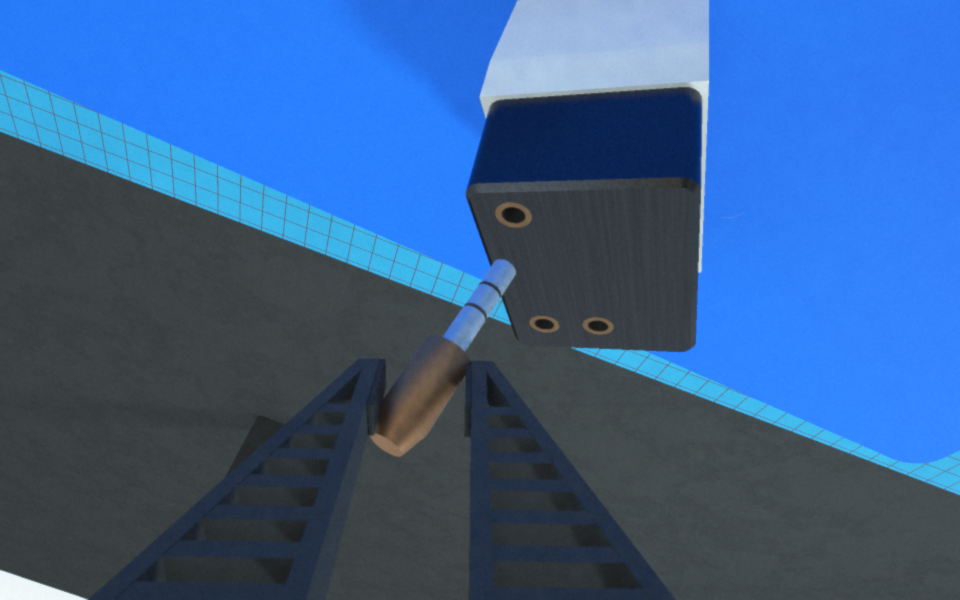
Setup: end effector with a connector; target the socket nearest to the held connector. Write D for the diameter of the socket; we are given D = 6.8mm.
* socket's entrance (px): x=513, y=215
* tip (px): x=506, y=265
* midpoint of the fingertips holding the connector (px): x=425, y=373
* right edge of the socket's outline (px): x=525, y=217
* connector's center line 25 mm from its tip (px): x=458, y=337
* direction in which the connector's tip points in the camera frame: [0.48, -0.71, 0.53]
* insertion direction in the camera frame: [0.19, -0.81, 0.55]
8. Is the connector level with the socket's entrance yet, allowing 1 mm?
no
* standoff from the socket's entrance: 19.9 mm
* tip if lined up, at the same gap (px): x=500, y=272
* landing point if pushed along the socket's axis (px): x=518, y=208
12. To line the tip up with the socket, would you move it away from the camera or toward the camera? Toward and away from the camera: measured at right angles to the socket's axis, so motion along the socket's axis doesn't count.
away
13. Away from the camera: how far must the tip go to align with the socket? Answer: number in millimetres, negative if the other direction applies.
3.2
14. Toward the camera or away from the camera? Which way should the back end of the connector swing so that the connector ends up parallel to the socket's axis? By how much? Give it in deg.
0.6 degrees away
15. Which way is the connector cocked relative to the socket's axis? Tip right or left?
right
